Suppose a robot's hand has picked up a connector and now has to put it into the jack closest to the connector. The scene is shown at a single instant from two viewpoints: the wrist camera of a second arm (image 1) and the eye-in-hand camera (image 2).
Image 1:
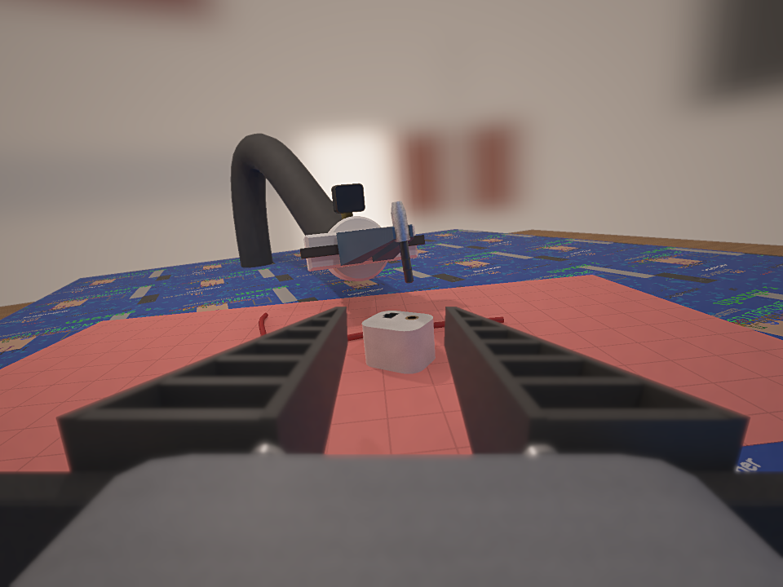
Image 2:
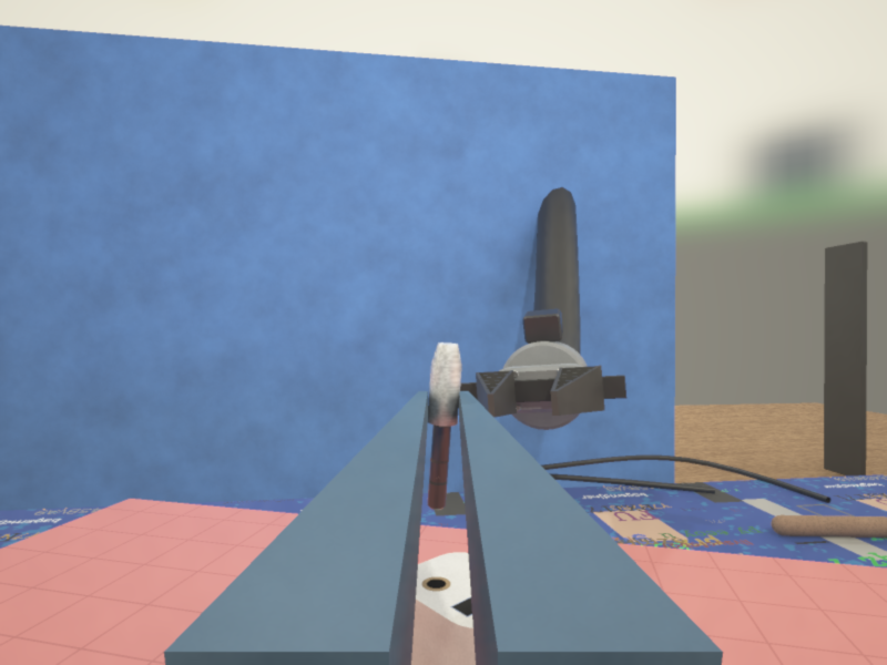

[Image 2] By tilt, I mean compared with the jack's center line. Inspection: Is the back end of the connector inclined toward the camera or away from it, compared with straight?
The back end is inclined 4° toward the camera.
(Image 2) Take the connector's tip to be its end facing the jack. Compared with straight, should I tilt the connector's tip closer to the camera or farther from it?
Closer to the camera.
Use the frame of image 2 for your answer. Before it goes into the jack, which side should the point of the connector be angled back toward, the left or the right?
It should be angled back toward the right.
